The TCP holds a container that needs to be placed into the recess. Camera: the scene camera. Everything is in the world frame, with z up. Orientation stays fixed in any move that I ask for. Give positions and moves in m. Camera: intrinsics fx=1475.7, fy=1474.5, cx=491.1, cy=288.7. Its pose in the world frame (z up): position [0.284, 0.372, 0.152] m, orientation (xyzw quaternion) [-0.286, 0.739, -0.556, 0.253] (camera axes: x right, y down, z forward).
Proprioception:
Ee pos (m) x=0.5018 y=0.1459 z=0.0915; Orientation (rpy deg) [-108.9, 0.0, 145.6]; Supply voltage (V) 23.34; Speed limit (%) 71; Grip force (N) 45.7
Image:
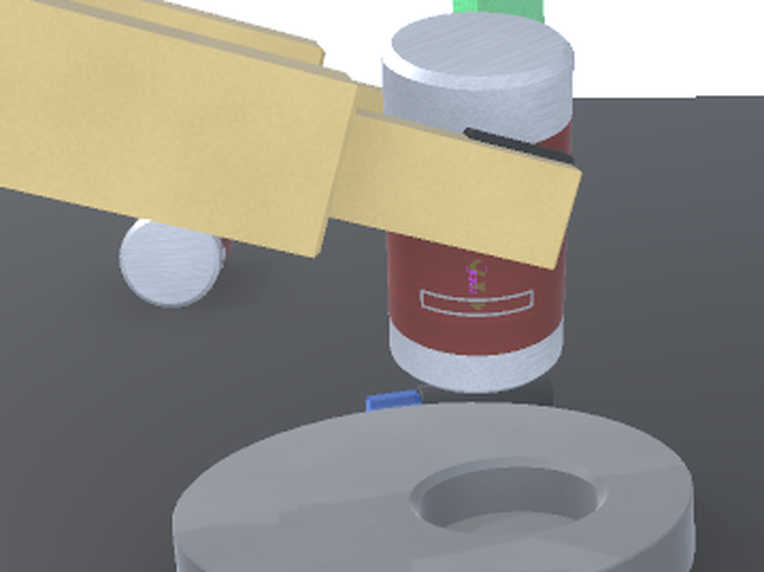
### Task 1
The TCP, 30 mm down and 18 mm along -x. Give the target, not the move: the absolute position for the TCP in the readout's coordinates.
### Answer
x=0.4838 y=0.1459 z=0.0615
